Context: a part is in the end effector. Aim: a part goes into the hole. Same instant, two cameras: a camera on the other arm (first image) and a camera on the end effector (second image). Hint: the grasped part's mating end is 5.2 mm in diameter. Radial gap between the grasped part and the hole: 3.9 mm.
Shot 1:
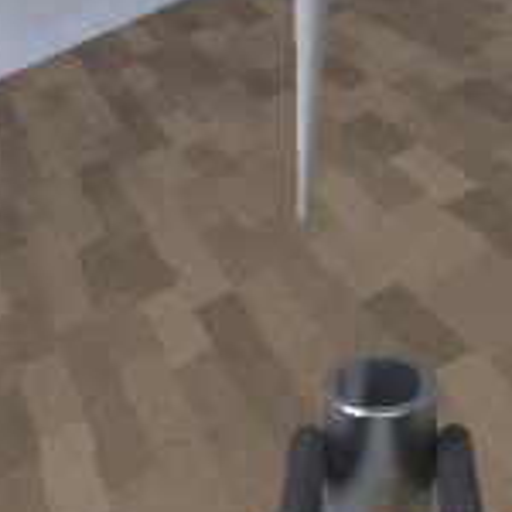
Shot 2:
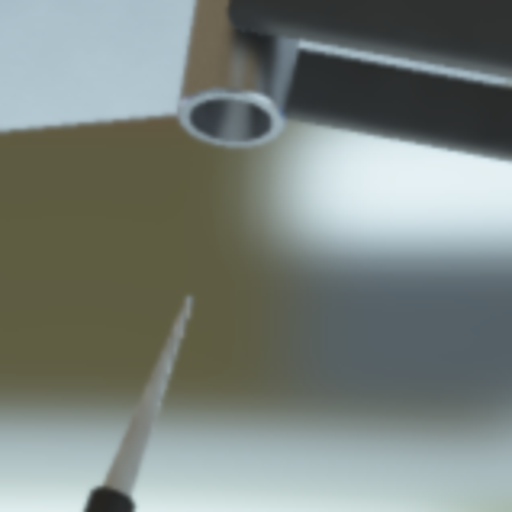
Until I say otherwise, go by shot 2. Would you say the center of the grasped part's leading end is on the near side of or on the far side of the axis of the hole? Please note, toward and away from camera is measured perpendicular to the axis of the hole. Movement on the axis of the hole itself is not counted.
far side
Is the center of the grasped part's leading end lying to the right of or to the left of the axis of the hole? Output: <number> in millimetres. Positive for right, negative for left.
-1.8
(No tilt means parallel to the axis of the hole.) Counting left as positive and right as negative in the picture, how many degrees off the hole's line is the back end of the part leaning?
11.2°
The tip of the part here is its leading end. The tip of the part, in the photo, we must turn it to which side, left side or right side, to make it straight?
left
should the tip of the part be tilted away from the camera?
no
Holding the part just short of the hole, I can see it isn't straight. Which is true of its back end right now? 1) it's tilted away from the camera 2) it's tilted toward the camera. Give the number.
2
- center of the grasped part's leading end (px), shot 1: [302, 219]
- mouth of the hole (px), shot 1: [380, 382]
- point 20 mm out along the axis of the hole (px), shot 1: [380, 256]
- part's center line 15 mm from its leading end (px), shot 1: [307, 106]
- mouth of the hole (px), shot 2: [230, 121]
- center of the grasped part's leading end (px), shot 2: [190, 297]
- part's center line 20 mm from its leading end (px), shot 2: [147, 409]
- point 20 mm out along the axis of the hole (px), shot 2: [209, 247]
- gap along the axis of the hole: 24.5 mm
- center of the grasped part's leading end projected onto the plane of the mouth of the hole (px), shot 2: [214, 151]
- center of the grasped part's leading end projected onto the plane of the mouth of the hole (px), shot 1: [309, 374]
